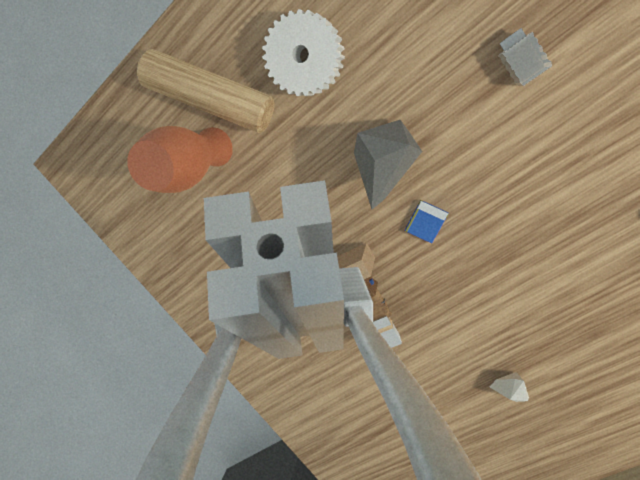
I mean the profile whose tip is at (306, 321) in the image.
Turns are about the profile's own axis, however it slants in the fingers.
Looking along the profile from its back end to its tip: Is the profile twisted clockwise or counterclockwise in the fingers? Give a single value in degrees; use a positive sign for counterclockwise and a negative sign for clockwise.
2
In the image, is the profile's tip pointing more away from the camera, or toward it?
Away
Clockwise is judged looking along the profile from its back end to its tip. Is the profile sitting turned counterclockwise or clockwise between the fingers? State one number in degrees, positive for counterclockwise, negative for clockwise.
2
